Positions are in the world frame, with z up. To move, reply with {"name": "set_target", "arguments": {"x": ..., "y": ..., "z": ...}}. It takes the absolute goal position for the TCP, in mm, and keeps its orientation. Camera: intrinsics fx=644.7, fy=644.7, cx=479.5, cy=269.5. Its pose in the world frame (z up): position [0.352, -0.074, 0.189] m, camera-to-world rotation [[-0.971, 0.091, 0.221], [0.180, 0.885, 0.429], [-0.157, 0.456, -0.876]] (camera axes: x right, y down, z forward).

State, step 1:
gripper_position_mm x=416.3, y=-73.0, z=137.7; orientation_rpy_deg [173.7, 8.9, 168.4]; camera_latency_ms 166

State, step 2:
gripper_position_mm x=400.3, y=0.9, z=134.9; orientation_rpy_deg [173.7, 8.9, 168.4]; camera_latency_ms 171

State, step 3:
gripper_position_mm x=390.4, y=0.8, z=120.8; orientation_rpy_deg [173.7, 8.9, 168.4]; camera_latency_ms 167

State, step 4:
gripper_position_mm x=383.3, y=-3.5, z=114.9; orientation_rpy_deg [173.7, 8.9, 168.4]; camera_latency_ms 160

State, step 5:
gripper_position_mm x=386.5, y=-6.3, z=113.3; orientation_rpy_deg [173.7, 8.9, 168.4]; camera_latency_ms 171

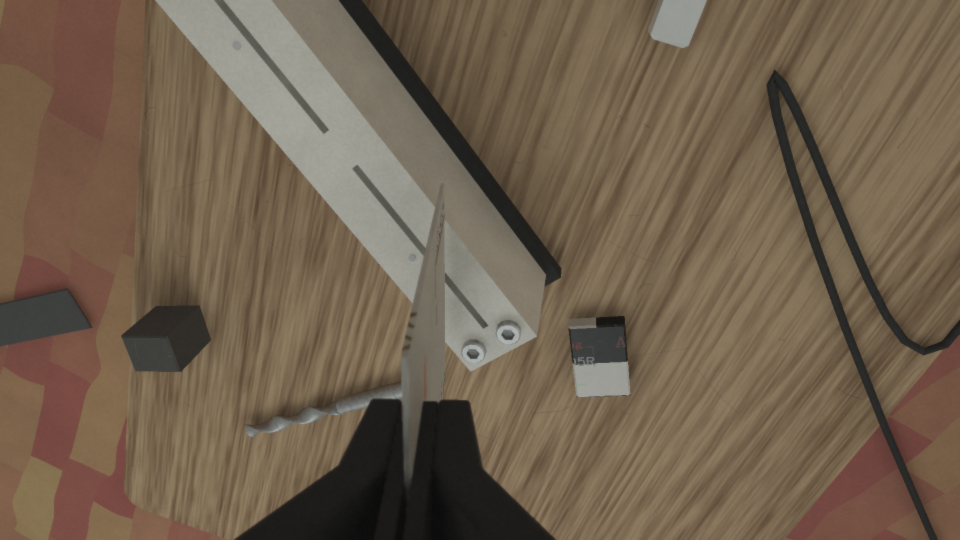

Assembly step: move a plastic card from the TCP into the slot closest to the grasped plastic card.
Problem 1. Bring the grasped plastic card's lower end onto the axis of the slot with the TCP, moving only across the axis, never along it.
{"name": "set_target", "arguments": {"x": 391.1, "y": -14.5, "z": 113.3}}
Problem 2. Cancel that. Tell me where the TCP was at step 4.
x=383.3, y=-3.5, z=114.9
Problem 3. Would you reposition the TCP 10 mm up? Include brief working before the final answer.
Now at x=386.5, y=-6.3, z=113.3
Move by x=0.0, y=0.0, z=10.0
x: 386.5 + 0.0 = 386.5
y: -6.3 + 0.0 = -6.3
z: 113.3 + 10.0 = 123.3
=> {"name": "set_target", "arguments": {"x": 386.5, "y": -6.3, "z": 123.3}}
